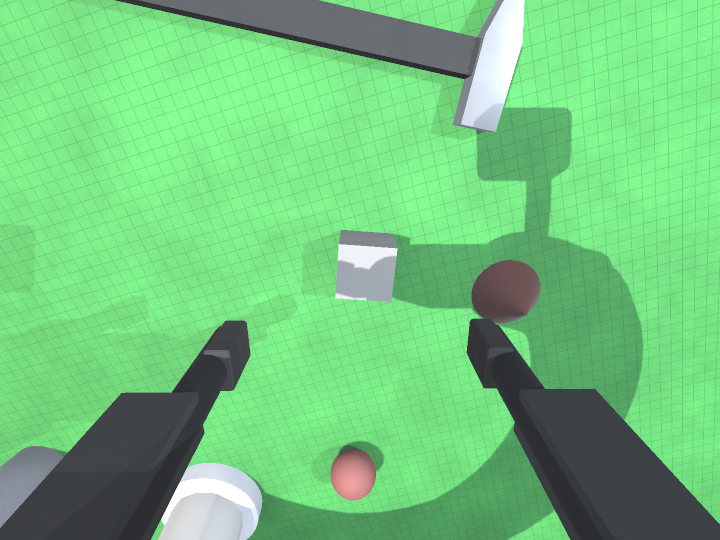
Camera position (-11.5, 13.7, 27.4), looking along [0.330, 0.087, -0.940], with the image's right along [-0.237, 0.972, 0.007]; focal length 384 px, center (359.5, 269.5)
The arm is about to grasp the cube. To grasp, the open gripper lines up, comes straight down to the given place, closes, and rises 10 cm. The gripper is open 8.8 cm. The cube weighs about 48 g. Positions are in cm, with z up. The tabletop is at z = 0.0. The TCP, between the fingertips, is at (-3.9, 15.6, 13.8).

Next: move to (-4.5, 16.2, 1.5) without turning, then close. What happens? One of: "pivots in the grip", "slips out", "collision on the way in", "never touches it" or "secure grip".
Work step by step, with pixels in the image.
Open fingertips: (305, 242) and (431, 241)
Their height above the table: 1.5 cm
Way in: clear.
The fingers overlap it by 2.3 cm from their tips.
Width at the pads: 3.8 cm
Once gripped, the pads press on it head-on.
Weight: about 48 g
Center of mass: (365, 264), 1.6 cm horizontally from the middle of where it's gripped
The pads can hold that.
Answer: secure grip

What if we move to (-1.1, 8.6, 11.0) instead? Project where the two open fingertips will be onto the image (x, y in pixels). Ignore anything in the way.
(109, 328) and (293, 327)

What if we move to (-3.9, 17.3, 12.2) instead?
(295, 327) and (494, 325)
